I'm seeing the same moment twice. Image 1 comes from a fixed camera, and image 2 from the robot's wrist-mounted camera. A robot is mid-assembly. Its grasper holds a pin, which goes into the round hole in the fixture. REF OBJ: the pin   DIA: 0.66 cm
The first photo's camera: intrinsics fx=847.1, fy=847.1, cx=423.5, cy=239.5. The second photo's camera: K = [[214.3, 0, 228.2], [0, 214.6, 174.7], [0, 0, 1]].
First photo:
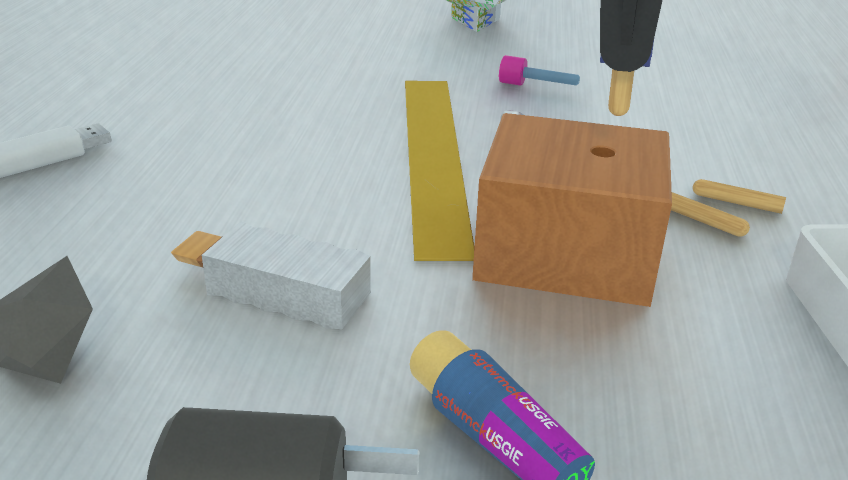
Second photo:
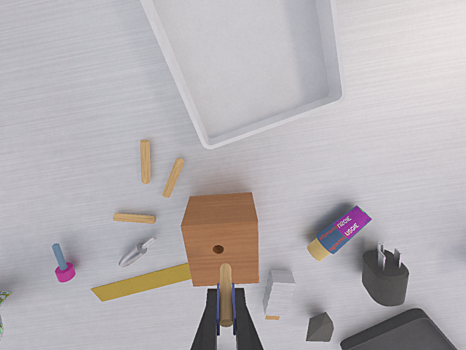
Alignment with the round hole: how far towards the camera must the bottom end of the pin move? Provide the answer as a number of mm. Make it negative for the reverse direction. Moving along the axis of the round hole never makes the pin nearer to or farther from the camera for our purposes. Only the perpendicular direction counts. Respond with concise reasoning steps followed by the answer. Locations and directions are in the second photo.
The second photo: tip at [225, 264], round hole at [218, 249]
The first photo: tip at [617, 115], round hole at [603, 151]
Let g be the gap along the axis, d the offset away from the second photo's camera, and s the offset to the right in the second photo
s ≈ 5.0 mm
In the second photo it looks 8.4 mm out along the axis: 0.7 g + 0.72 d - 0.02 s = 8.4
In the first photo it looks 2.7 mm across the axis (right is positive): -1.0 d - 0.09 s = 2.7
Solving: g = 15.4 mm, d = -3.2 mm
Final answer: -3.2
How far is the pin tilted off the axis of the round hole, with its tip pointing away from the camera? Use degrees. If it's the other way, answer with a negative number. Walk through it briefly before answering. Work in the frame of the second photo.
Tip at [225, 264]
30 mm back along its center line: [226, 314]
If it were straight, that would be at [225, 313]
The difference has a component of 1.2 px farther from the camera
At about 1.28 px/mm, that's 1.2 / 1.28 = 0.9 mm
Its tail end leans asin(0.9 / 30) = 2° that way, so its tip points closer to the camera
Final answer: -2
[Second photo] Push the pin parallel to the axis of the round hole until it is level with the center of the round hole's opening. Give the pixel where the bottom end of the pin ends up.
[225, 246]
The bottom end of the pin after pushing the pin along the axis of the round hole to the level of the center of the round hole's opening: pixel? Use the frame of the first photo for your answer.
[610, 159]
